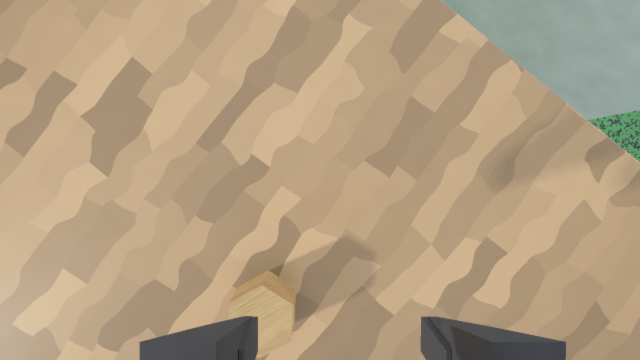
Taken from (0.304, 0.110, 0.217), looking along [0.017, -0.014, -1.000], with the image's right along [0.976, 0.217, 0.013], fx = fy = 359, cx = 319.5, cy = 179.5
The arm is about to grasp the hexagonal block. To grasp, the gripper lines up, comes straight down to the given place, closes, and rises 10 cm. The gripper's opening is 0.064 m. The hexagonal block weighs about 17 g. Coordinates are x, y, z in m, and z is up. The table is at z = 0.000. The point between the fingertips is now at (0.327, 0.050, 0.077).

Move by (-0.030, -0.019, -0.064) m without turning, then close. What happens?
It's held firmly, and lifts cleanly.

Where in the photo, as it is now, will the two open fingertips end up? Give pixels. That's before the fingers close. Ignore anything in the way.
(216, 305) and (328, 305)

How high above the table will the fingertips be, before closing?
0.013 m
